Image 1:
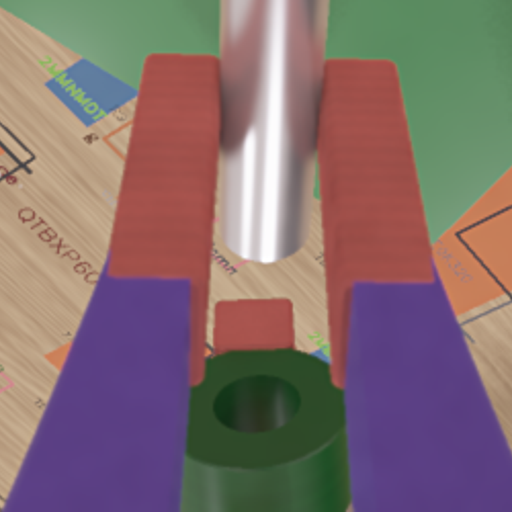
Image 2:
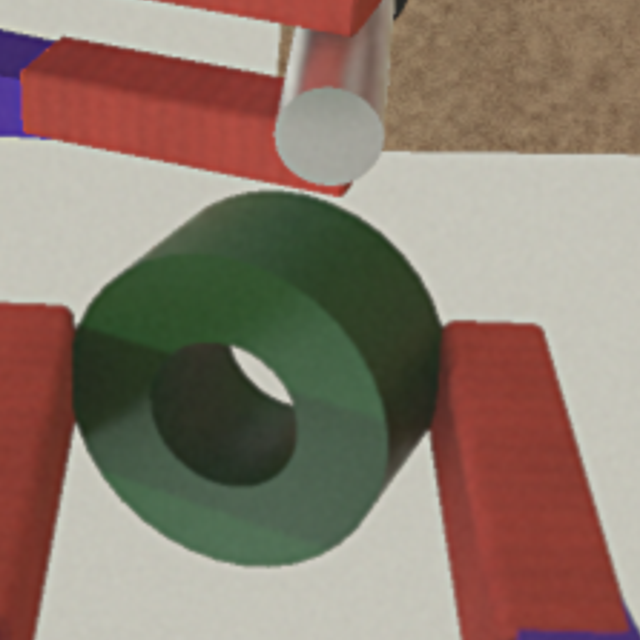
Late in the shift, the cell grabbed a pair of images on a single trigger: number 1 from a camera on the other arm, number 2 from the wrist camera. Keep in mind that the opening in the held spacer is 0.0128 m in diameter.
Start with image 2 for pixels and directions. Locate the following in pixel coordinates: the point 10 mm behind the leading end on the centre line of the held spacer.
[247, 390]
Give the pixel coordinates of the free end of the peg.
[329, 137]
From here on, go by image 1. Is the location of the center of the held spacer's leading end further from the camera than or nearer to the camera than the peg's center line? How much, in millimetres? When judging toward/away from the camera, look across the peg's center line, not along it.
nearer, 0.4 mm
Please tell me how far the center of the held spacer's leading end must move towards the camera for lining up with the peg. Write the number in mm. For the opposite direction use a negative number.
-0.4
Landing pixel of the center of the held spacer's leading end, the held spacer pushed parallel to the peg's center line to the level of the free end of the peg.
[265, 227]
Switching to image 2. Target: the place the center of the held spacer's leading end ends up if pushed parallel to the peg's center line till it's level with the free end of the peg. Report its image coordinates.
[325, 136]
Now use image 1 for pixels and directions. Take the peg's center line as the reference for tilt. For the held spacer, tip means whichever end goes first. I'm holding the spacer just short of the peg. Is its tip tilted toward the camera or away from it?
Away from the camera.
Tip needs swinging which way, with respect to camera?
Toward the camera.
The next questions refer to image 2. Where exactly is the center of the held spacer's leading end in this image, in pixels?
[295, 339]
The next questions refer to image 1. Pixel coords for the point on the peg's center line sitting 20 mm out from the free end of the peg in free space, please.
[260, 321]
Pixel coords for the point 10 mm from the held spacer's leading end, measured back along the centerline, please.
[261, 458]
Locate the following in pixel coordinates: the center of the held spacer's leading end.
[256, 403]
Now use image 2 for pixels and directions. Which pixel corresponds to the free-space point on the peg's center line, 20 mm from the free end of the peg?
[315, 231]
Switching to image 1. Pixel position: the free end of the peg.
[264, 225]
